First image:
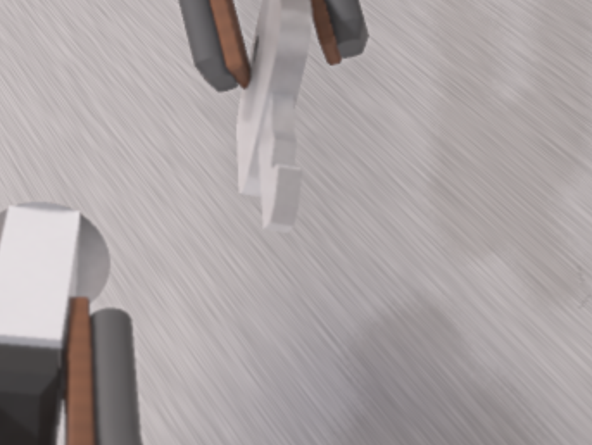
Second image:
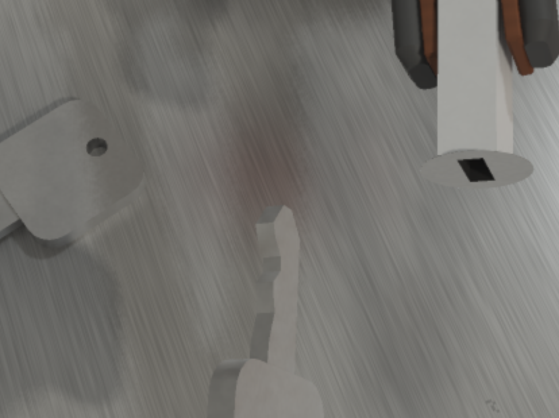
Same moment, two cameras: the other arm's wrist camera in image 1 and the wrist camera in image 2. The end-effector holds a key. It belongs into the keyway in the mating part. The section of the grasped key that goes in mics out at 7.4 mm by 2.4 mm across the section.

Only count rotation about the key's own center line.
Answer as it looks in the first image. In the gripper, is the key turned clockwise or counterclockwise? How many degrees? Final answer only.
27.5° clockwise
